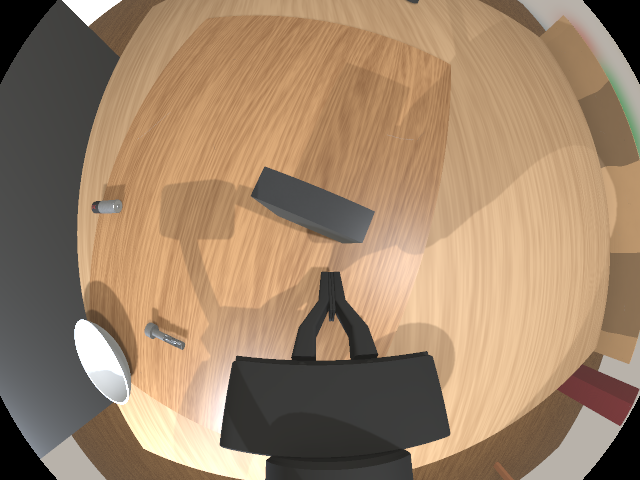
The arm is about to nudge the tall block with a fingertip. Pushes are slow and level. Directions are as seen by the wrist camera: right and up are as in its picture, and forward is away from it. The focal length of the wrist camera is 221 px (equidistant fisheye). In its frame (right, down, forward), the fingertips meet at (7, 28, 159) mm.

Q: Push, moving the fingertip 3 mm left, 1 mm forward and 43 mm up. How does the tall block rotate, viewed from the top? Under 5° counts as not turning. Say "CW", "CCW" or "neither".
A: CCW

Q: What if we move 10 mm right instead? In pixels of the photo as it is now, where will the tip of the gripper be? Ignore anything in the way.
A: (343, 278)

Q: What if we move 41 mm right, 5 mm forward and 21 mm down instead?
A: (381, 302)
